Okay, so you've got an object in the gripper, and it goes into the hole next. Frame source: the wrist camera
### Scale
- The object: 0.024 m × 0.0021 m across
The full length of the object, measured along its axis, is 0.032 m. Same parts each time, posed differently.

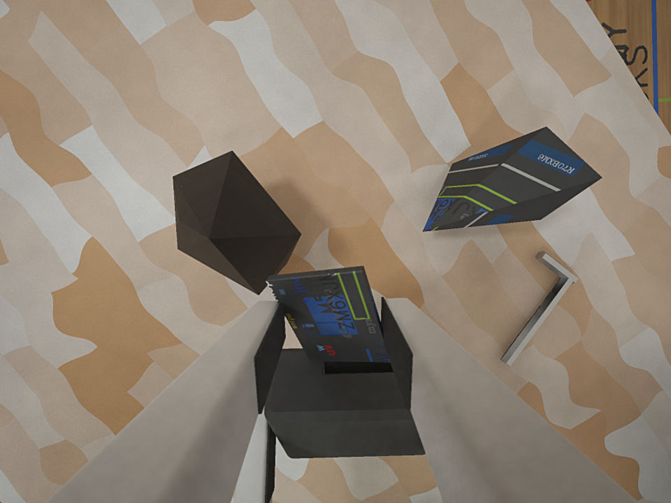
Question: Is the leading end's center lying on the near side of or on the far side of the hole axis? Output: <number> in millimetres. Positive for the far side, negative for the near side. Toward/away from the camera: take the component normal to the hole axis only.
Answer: -1.0
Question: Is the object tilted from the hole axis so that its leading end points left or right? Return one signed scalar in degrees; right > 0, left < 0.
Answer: 18
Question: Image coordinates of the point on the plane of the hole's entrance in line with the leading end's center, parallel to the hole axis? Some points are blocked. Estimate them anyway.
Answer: (348,365)
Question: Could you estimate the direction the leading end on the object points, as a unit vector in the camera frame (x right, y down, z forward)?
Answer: [0.29, 0.81, 0.52]

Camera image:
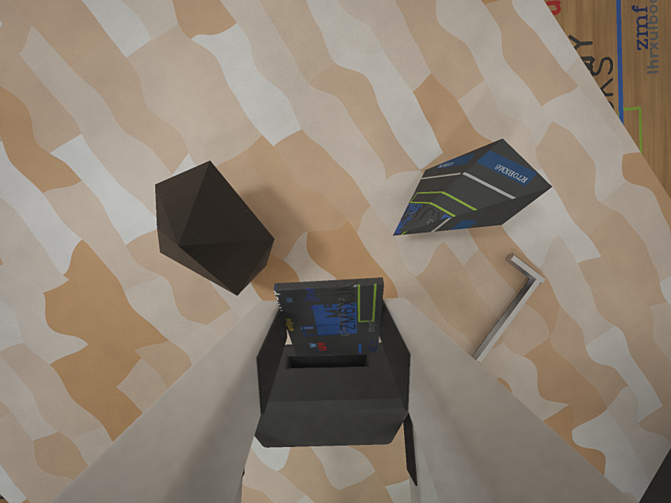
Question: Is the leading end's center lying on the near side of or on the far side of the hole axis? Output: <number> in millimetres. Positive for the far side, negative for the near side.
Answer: -1.6
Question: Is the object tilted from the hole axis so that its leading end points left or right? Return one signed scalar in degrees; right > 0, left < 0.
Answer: 3
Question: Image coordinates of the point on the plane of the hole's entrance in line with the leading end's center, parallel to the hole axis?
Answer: (336,365)
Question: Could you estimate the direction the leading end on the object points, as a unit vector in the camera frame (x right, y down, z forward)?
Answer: [0.06, 0.71, 0.70]

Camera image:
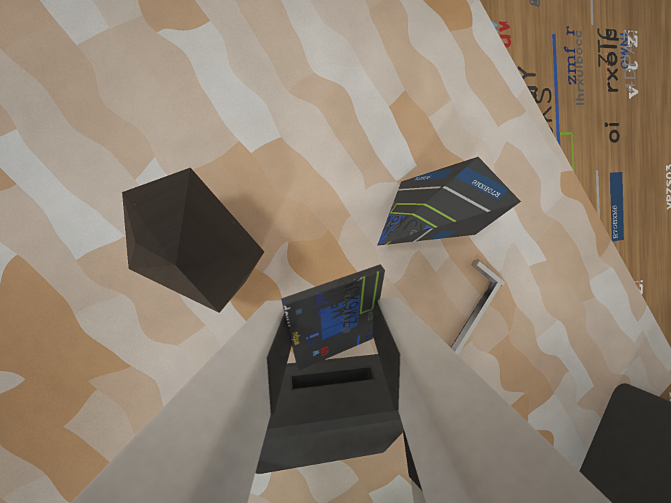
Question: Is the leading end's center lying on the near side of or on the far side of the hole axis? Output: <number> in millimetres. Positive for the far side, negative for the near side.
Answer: 2.5
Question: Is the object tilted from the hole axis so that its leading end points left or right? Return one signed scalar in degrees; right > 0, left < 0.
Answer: 6
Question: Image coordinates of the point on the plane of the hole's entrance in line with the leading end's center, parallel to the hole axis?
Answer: (332,368)
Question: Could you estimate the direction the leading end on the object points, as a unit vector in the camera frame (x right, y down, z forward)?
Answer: [0.00, 0.71, 0.70]
